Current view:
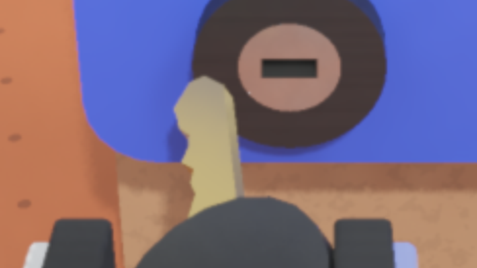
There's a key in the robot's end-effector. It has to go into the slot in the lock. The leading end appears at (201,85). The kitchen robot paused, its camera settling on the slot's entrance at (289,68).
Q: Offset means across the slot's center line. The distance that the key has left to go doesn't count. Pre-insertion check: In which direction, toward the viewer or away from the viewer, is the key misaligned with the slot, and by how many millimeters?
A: Toward the viewer, 1 mm

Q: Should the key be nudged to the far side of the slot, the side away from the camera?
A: Yes

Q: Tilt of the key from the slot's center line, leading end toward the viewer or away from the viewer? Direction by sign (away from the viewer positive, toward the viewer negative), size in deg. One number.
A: -7

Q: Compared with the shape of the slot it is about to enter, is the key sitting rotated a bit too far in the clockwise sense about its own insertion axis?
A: No

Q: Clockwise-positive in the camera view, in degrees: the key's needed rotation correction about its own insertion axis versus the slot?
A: 26°

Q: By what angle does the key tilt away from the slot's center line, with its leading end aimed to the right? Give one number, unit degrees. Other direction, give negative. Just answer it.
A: -9

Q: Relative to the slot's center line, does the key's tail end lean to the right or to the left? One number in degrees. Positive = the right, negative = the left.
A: 9

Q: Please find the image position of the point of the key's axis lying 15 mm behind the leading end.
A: (210,181)

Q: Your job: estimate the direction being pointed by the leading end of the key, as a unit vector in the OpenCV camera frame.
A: [-0.14, -0.53, 0.84]

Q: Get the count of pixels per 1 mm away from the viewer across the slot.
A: 7.0

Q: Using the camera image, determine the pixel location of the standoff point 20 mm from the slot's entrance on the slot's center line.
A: (285,172)

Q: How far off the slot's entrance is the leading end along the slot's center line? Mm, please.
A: 7 mm

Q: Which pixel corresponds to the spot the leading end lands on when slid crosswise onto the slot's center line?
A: (288,101)

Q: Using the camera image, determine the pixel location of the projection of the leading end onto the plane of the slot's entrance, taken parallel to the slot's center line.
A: (206,52)

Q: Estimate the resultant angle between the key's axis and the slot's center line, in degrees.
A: 11
